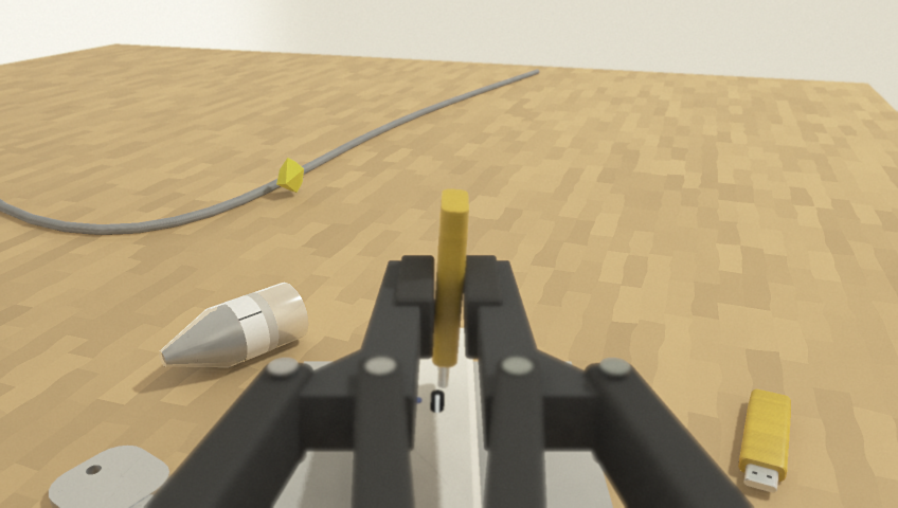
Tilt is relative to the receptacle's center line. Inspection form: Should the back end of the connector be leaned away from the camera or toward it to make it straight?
The back end should be leaned 3.6° away from the camera.

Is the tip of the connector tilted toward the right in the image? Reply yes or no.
no

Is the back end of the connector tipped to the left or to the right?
right

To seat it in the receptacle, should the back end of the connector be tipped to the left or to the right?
left

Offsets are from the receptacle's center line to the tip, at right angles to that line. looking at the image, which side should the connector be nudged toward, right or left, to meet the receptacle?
left

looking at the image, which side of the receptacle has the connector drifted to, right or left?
right

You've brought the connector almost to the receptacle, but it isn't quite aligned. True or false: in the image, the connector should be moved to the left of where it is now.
True

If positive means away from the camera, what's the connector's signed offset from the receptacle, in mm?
+3.7 mm

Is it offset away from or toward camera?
Away
